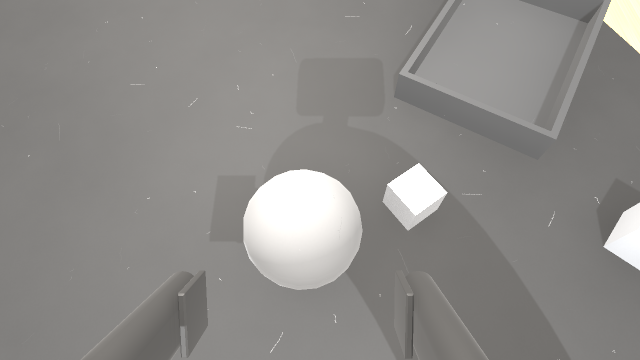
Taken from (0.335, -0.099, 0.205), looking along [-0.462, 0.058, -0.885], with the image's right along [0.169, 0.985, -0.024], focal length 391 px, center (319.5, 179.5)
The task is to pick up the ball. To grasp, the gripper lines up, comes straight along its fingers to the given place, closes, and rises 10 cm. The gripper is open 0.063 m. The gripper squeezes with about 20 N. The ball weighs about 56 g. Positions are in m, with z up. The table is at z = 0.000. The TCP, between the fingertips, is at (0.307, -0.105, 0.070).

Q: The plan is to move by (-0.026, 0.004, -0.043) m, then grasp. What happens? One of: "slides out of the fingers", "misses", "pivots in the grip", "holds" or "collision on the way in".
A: holds
